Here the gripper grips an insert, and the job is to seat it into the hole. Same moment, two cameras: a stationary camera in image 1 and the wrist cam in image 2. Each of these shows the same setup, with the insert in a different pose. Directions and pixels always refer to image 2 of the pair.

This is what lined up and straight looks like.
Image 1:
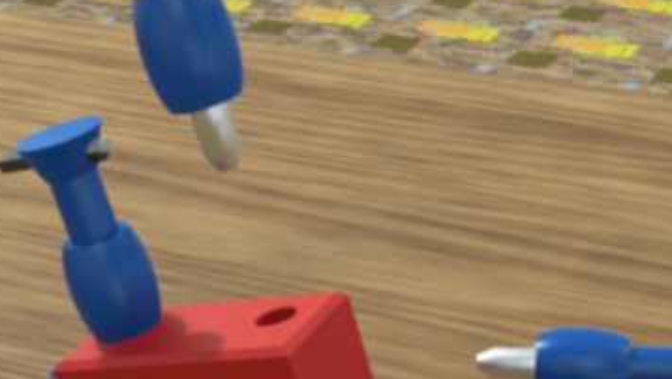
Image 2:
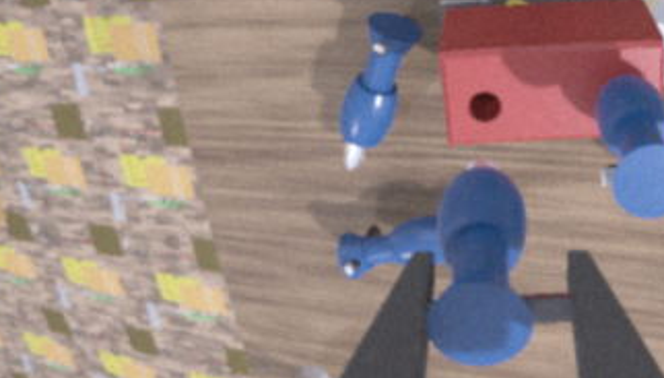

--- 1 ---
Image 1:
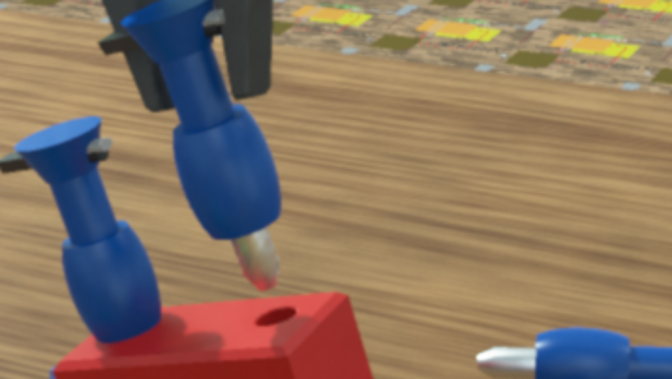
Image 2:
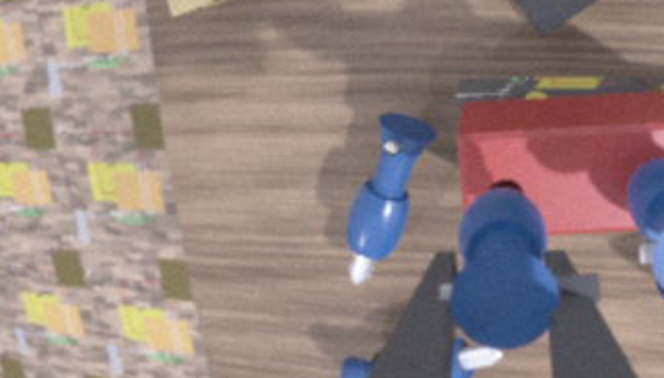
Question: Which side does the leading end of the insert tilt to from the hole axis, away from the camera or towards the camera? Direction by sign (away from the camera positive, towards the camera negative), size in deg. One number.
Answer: 2
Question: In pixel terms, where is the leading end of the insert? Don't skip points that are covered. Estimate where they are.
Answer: (501, 202)
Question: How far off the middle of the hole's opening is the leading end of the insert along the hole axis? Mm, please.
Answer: 7.7 mm

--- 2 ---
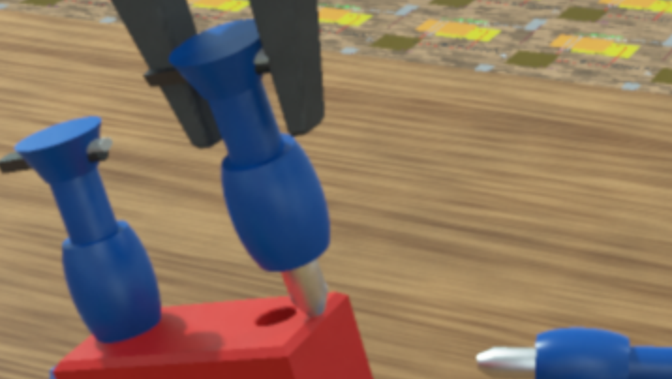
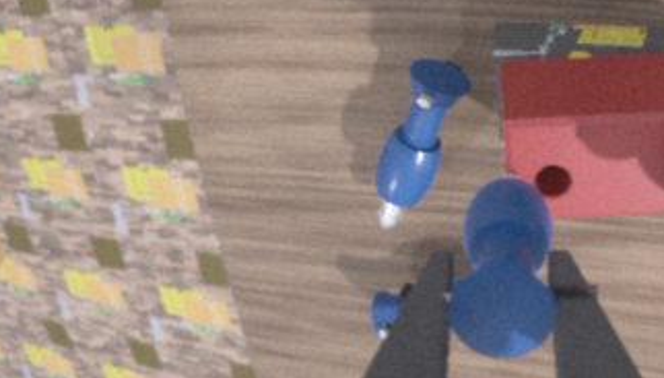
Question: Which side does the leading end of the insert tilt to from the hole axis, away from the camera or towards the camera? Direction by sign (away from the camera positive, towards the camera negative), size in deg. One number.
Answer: 7
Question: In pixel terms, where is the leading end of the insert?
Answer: (510, 183)
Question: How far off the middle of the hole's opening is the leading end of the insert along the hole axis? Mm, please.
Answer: 0.4 mm

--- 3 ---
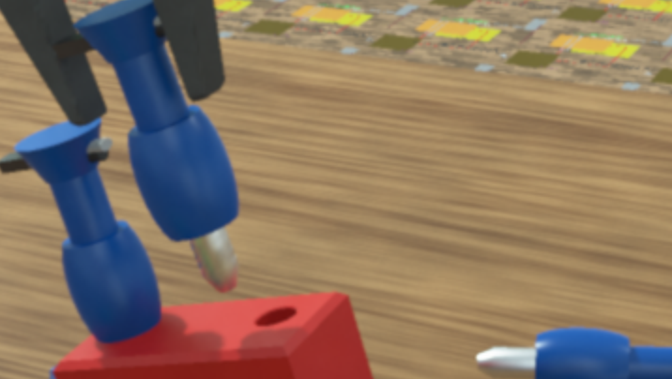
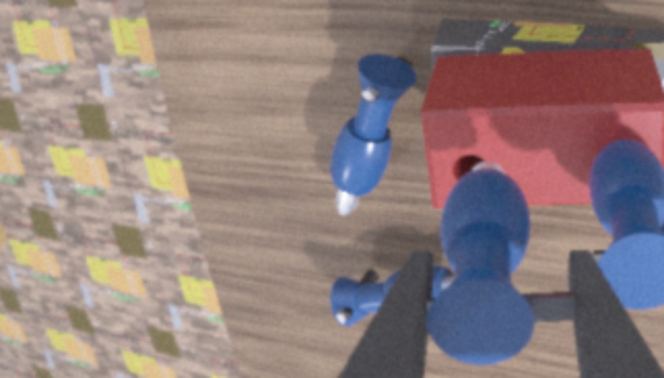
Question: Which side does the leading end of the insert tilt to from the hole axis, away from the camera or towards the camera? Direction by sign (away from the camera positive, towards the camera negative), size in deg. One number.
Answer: 2
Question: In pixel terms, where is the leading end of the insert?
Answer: (488, 168)
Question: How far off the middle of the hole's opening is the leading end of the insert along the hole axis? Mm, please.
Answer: 10.2 mm

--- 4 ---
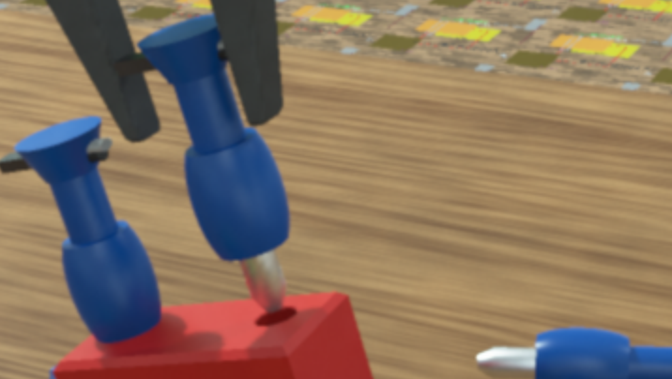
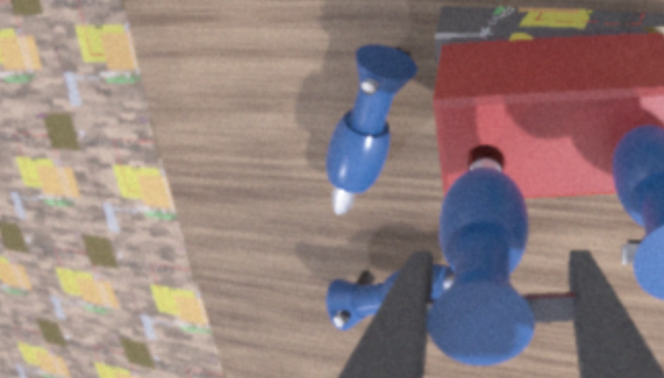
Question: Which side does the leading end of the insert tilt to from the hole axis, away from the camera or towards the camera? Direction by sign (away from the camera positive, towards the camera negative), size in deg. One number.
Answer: 0
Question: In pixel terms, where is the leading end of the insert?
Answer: (485, 166)
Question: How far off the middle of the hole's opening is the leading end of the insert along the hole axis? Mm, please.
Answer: 1.8 mm
